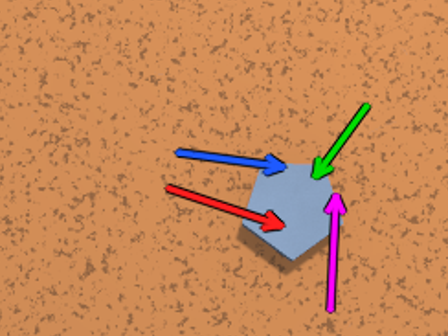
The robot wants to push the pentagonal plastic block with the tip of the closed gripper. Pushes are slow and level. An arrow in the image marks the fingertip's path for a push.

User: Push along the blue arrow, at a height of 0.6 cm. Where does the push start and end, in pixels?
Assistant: From [178, 152] to [282, 166]

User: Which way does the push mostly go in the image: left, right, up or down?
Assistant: right

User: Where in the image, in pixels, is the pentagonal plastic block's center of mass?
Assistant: [292, 208]

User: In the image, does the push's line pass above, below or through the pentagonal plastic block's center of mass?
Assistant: Above it

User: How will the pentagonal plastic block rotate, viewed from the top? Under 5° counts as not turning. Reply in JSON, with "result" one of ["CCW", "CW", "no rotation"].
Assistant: {"result": "CW"}
